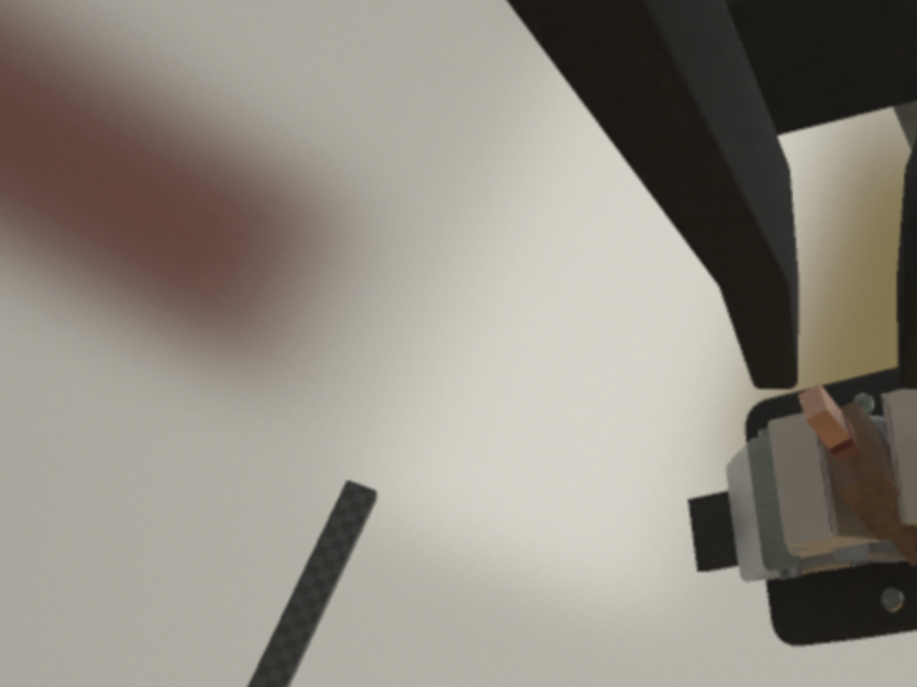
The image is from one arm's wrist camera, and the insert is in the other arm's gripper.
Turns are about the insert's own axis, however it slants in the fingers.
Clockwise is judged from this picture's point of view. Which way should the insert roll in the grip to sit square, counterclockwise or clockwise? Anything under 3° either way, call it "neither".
Clockwise
